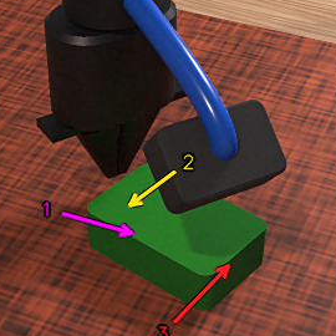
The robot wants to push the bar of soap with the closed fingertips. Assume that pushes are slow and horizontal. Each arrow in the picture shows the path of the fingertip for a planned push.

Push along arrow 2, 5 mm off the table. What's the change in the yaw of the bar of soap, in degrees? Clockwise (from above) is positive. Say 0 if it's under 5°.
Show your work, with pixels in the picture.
The push goes from [174, 172] to [130, 205].
In the picture, it goes mostly left.
The center of mass is at [175, 233]. Projected to the push's height, it's at [175, 244].
The push's line passes above the center of mass.
Pushing left, above the center of mass, turns it counterclockwise.
Answer: -26
